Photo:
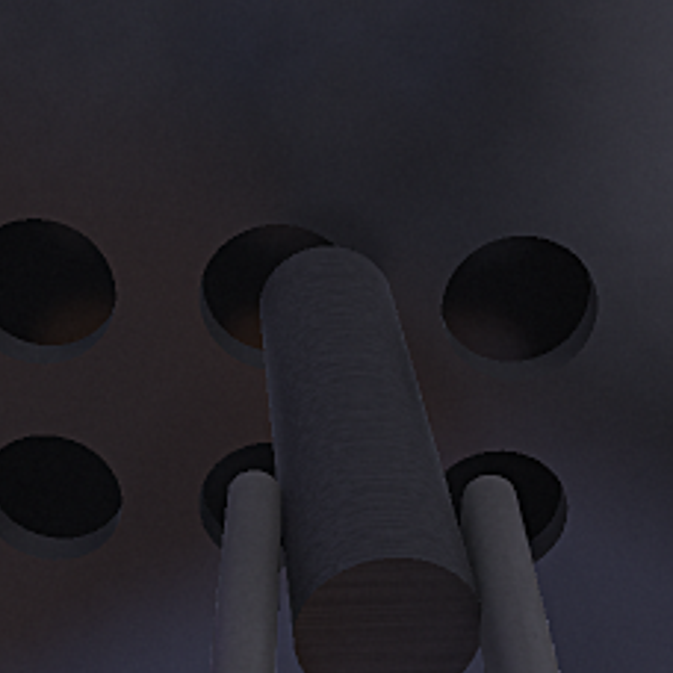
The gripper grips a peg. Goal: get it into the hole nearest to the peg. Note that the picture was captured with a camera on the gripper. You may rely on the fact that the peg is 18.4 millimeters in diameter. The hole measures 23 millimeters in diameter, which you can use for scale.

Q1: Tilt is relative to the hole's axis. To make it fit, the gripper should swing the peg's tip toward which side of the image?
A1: Right

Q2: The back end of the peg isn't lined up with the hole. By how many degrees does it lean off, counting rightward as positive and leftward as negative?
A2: +4.6°

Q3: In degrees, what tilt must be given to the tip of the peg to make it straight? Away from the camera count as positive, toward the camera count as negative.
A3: +2.8°

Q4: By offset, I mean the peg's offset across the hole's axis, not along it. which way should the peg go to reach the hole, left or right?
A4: left

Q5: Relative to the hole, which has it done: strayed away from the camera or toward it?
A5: toward

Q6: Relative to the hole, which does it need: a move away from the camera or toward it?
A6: away
